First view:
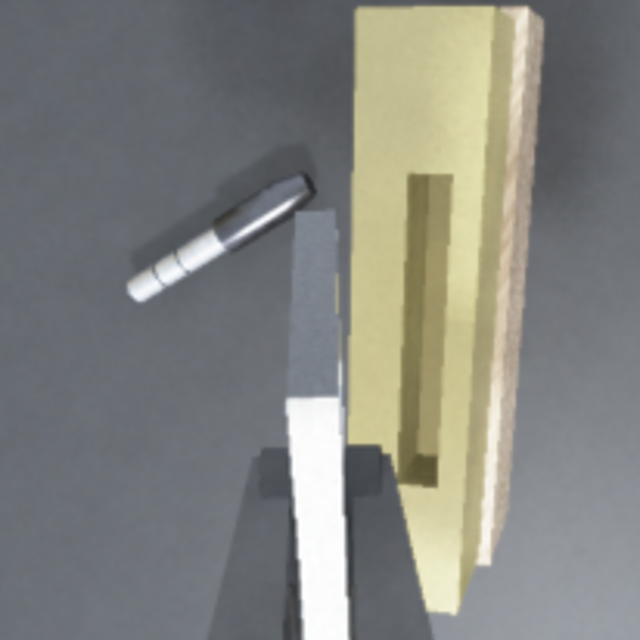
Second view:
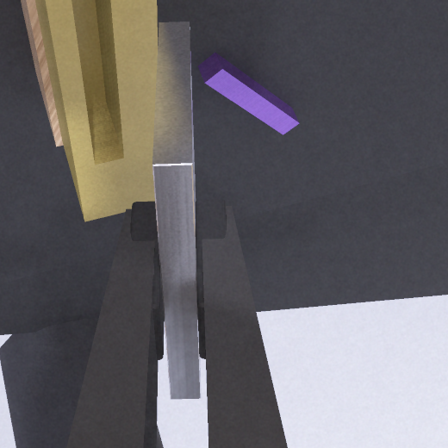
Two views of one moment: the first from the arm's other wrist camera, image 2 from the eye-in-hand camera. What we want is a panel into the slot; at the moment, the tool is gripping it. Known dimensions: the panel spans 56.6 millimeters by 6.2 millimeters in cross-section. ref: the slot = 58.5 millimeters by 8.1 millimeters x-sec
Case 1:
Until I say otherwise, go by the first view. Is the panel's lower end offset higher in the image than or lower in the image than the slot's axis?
lower
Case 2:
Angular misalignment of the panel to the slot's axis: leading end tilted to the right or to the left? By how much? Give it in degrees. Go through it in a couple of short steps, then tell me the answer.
Leading end at (323, 365)
50 mm back along its center line: (323, 569)
If it were straight, that would be at (211, 451)
The difference has a component of 97.7 px to the right
At about 7.24 px/mm, that's 97.7 / 7.24 = 13.5 mm
Its back end leans asin(13.5 / 50) = 16° that way, so its leading end points to the left
=> left, 16°
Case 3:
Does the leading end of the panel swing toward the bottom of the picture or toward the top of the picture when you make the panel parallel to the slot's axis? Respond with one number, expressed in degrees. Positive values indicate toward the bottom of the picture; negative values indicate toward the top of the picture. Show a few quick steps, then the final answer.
Leading end at (323, 365)
50 mm back along its center line: (323, 569)
If it were straight, that would be at (211, 451)
The difference has a component of 120.4 px toward the bottom of the picture
At about 7.12 px/mm, that's 120.4 / 7.12 = 16.9 mm
Its back end leans asin(16.9 / 50) = 20° that way, so its leading end points toward the top of the picture
=> 20
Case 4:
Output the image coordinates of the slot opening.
(423, 338)
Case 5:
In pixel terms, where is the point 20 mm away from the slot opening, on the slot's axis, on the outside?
(399, 361)
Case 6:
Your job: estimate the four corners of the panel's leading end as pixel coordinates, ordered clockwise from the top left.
(295, 211), (335, 209), (345, 491), (312, 492)
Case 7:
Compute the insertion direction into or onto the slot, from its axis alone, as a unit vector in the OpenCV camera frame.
[0.29, -0.33, 0.90]
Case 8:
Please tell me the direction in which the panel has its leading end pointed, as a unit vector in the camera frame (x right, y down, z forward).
[0.00, -0.64, 0.77]
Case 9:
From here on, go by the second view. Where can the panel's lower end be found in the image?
(179, 139)
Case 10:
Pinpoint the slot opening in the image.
(101, 88)
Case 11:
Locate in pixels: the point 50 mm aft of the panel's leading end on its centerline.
(179, 295)
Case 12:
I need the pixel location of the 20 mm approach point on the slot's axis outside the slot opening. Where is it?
(122, 154)
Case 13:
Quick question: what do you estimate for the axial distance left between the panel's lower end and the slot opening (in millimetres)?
20.9 mm
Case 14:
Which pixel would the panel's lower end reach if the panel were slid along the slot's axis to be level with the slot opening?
(154, 72)
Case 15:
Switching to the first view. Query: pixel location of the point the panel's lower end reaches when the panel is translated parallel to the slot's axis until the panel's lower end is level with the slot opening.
(354, 341)
